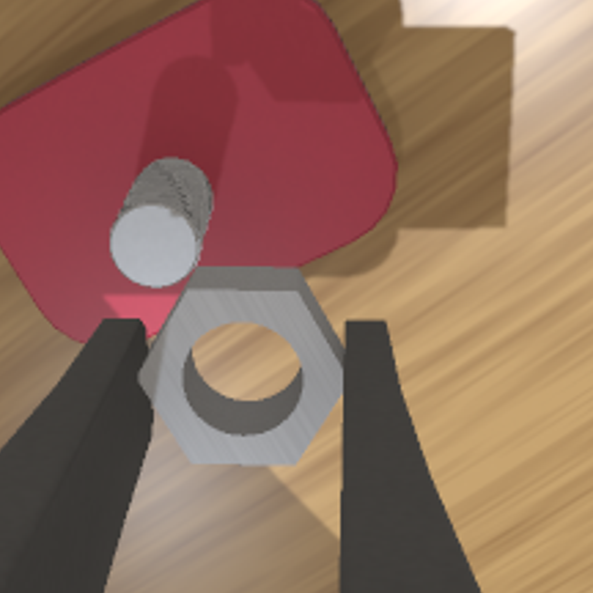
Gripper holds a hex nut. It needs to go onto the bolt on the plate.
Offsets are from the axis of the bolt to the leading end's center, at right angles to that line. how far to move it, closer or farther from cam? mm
closer, 1.7 mm
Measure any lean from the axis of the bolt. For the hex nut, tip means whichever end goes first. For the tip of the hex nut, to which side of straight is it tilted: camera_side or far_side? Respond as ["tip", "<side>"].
["tip", "far_side"]
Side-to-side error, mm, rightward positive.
11.4 mm
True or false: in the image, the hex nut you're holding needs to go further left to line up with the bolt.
True
